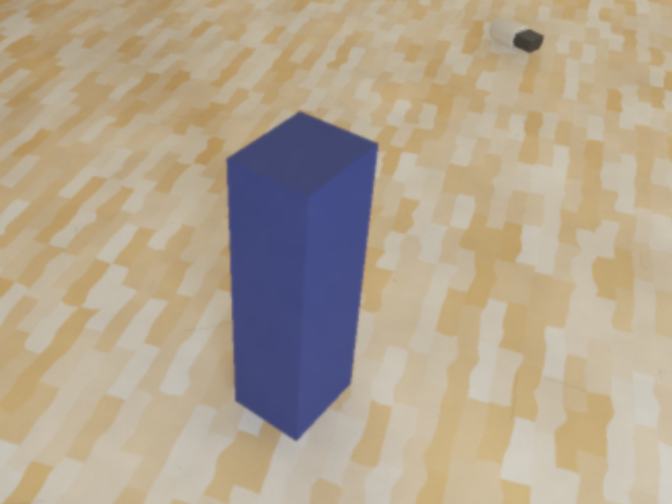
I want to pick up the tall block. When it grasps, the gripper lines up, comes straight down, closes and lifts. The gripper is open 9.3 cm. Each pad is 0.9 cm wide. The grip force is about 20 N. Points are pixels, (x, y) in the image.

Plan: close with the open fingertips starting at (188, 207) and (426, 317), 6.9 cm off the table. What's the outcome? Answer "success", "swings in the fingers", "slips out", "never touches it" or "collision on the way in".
success
